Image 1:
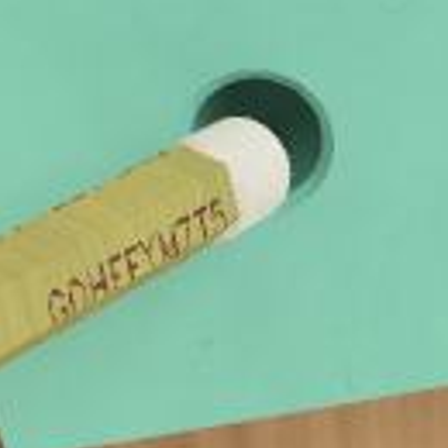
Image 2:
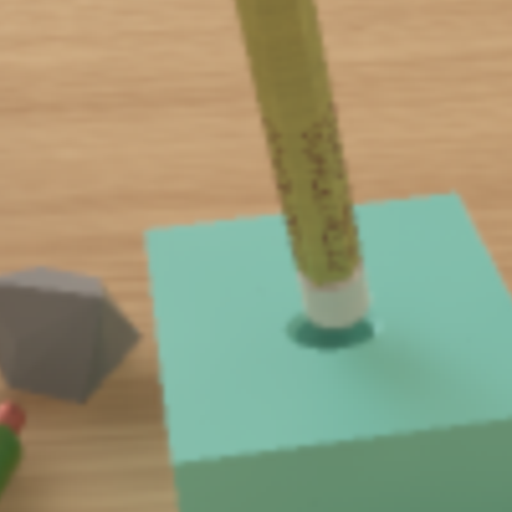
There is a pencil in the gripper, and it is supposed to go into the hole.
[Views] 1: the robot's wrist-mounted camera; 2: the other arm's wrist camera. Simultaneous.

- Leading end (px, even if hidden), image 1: (246, 166)
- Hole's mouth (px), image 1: (253, 144)
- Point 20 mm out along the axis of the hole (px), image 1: (223, 220)
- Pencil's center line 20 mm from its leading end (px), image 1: (132, 229)
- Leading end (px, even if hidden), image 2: (338, 307)
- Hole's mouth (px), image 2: (333, 326)
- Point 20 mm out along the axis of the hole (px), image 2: (324, 204)
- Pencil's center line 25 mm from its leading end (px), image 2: (313, 187)
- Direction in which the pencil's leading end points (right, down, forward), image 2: [0.13, 0.66, 0.74]
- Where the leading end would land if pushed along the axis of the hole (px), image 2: (339, 327)
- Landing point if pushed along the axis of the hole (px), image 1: (251, 154)

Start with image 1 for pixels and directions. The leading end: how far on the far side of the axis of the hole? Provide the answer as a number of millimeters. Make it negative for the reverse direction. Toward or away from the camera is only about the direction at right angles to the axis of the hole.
1

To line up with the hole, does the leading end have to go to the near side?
Yes

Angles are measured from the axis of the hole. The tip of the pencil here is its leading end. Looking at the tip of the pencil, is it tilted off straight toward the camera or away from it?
Toward

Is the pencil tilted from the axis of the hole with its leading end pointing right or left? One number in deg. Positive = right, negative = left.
21
